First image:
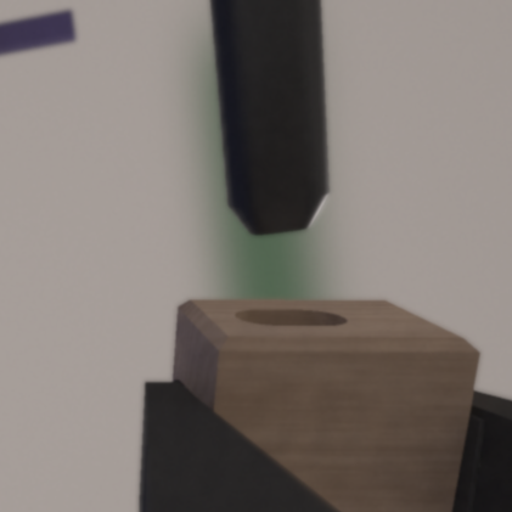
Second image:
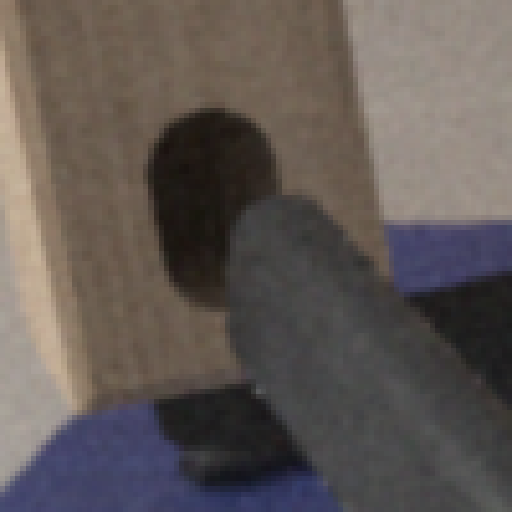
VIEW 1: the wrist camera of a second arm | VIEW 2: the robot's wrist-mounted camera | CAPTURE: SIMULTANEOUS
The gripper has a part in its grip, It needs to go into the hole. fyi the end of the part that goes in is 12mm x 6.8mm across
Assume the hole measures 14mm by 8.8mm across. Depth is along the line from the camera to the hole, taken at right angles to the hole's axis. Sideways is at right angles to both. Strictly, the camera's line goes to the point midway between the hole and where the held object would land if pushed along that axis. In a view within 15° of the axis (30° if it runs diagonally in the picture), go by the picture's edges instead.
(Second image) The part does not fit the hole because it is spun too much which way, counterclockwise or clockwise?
clockwise
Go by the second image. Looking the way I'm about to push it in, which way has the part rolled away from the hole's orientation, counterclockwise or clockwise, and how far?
Clockwise, 11°.
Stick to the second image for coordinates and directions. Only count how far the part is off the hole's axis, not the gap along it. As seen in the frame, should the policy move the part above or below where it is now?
Above
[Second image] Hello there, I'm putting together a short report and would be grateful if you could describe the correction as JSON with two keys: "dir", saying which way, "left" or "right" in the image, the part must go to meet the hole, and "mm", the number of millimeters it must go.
{"dir": "left", "mm": 1.6}
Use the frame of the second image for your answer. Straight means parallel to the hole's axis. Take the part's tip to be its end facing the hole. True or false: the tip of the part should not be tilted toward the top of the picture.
True
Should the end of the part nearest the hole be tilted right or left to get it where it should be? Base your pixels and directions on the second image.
right
